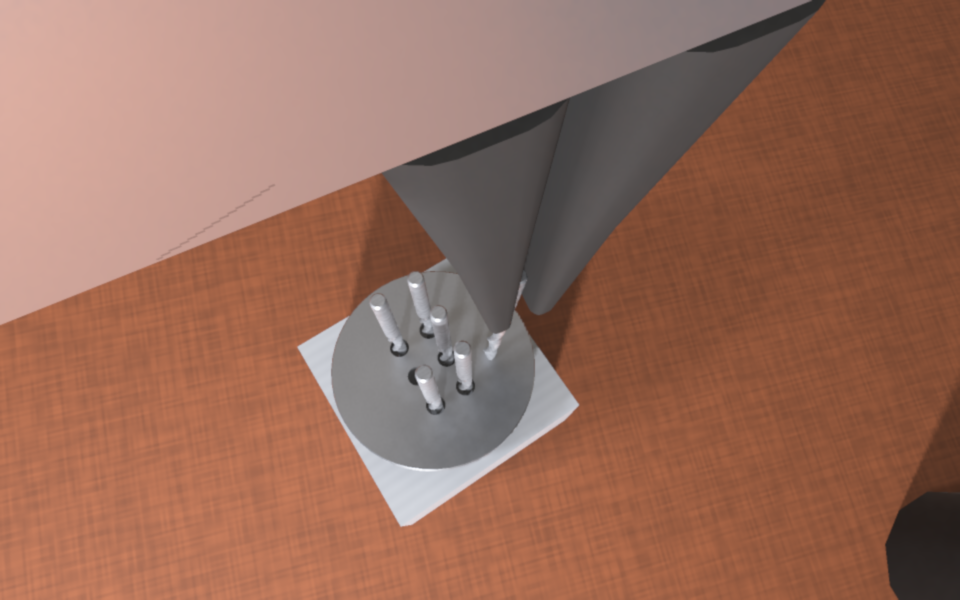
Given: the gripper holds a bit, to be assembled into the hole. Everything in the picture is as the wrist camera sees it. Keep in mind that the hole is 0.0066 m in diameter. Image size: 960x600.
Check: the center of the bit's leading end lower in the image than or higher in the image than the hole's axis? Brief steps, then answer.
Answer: Leading end at (488, 354), hole at (417, 376)
Gap along the axis ≈ 0.3 mm
Pushed straight in, it lands at (488, 354)
Its miss has a component of 22.0 px toward the top of the picture
Scale that way ≈ 2.84 px/mm
Offset = 22.0 / 2.84 = 7.7 mm
Final answer: Higher
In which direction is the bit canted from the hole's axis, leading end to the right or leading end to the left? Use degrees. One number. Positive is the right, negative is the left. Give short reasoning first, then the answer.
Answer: Leading end at (488, 354)
10 mm back along its center line: (492, 345)
If it were straight, that would be at (489, 346)
The difference has a component of 2.8 px to the right
At about 3.03 px/mm, that's 2.8 / 3.03 = 0.9 mm
Its rear end leans asin(0.9 / 10) = 5° that way, so its leading end points to the left
Final answer: -5
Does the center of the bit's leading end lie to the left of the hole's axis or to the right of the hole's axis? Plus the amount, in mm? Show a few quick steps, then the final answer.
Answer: Leading end at (488, 354), hole at (417, 376)
Gap along the axis ≈ 0.3 mm
Pushed straight in, it lands at (488, 354)
Its miss has a component of 71.0 px to the right
Scale that way ≈ 2.91 px/mm
Offset = 71.0 / 2.91 = 24.4 mm
Final answer: 24.4 mm right
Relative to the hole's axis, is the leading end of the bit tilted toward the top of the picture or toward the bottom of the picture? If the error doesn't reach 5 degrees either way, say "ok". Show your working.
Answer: Leading end at (488, 354)
10 mm back along its center line: (492, 345)
If it were straight, that would be at (489, 346)
The difference has a component of 1.5 px toward the top of the picture
At about 2.93 px/mm, that's 1.5 / 2.93 = 0.5 mm
Its rear end leans asin(0.5 / 10) = 3° that way, so its leading end points toward the bottom of the picture
Final answer: ok
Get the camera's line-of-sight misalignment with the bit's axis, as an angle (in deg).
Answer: 18
